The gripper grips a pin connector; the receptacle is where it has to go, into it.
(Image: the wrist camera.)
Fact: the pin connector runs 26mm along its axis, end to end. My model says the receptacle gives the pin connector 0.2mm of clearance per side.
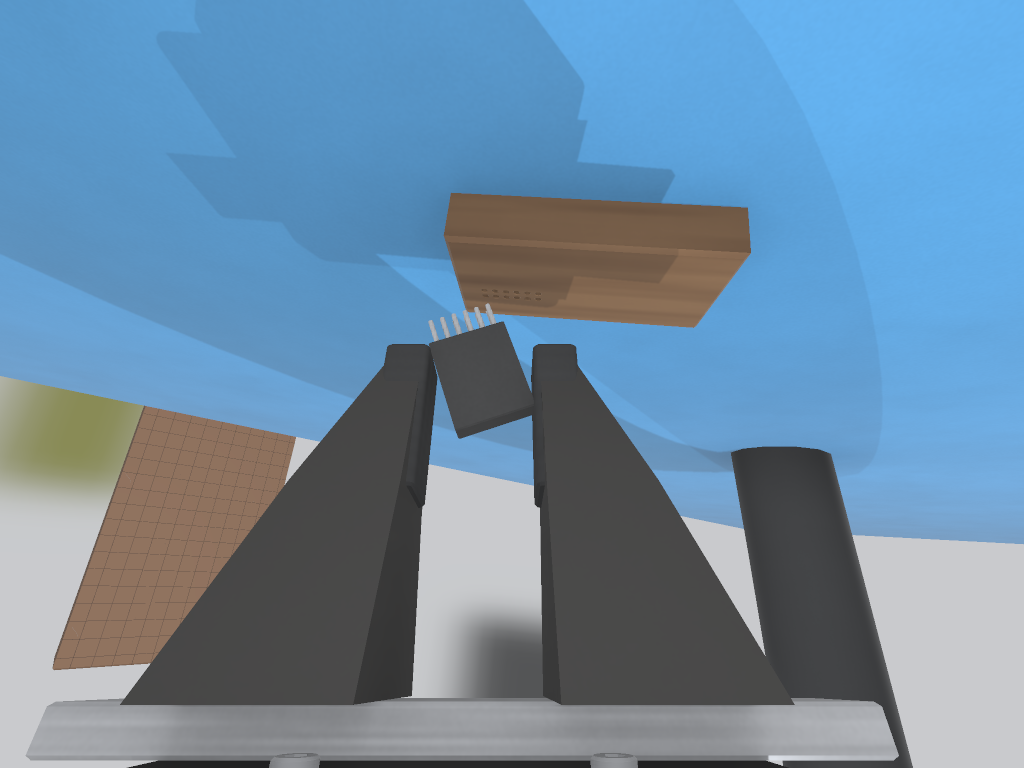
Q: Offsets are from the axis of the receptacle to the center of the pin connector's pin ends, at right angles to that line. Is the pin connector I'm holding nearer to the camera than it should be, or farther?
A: It's nearer than it should be.

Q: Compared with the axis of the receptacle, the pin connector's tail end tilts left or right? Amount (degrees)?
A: right, 24°

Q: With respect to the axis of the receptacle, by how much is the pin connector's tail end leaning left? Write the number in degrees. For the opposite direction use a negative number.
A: -24

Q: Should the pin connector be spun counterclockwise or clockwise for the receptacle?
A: Counterclockwise

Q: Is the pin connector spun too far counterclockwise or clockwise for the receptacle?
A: Clockwise

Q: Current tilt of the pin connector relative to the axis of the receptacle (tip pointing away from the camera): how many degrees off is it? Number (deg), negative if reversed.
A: 8

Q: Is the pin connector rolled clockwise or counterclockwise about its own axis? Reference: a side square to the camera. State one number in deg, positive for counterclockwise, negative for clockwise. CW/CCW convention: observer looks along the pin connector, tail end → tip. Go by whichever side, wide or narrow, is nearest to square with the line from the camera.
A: -4

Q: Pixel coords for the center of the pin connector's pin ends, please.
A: (459, 316)

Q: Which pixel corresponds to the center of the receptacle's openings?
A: (511, 295)

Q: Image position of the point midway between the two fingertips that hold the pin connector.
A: (483, 361)

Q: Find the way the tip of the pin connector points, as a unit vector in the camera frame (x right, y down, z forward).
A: [-0.32, -0.87, 0.37]

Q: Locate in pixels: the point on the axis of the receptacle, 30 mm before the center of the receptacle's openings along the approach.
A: (497, 417)

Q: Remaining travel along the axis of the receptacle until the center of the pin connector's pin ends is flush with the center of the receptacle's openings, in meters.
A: 0.0101 m

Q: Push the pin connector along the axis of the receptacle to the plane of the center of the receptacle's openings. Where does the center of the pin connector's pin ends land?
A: (465, 275)
